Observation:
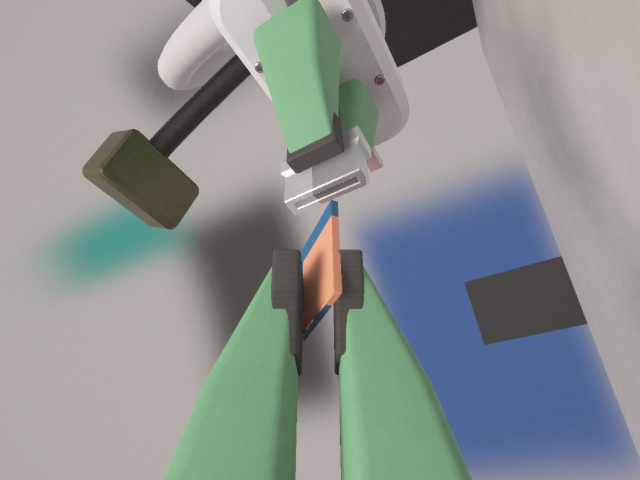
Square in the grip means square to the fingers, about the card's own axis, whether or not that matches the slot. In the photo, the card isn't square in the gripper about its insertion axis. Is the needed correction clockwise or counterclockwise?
Counterclockwise
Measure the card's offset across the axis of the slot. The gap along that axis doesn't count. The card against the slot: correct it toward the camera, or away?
away
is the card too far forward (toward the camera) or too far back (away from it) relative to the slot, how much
too far forward, 4 mm
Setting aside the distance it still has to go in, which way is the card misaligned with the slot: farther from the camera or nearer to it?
Nearer
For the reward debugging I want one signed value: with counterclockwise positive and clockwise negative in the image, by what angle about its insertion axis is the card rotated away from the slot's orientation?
38°
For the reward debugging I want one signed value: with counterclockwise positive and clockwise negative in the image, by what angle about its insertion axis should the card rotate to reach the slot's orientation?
-38°
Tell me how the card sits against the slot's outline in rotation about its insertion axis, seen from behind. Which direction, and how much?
Counterclockwise, 38 degrees
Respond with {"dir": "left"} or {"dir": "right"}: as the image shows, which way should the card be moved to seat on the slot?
{"dir": "right"}
